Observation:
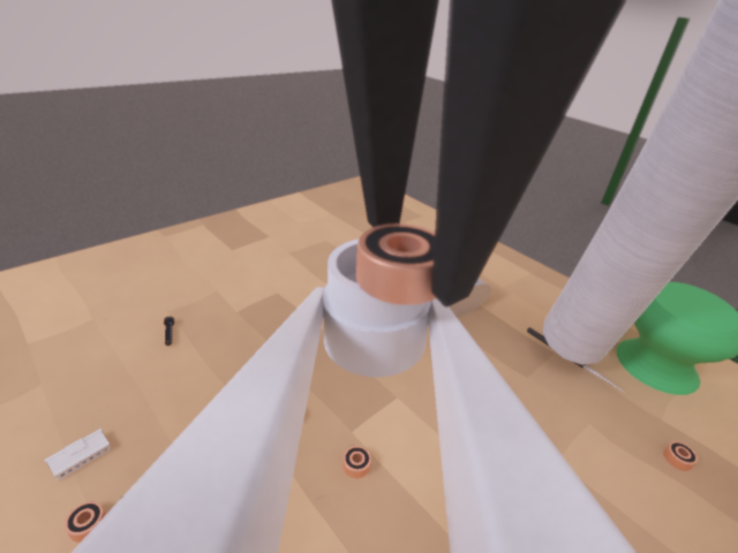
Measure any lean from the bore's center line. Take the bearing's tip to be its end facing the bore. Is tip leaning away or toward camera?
toward
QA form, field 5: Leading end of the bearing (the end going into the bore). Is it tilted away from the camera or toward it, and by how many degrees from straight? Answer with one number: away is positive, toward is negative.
-2°
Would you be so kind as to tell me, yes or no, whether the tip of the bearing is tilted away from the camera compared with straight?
No
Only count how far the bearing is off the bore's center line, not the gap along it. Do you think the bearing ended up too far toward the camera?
Yes
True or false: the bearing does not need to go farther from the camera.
False
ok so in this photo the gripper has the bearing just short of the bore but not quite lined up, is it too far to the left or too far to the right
too far to the right
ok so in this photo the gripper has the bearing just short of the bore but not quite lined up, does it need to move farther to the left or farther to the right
farther to the left
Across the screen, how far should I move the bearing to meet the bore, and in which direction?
5.2 mm to the left
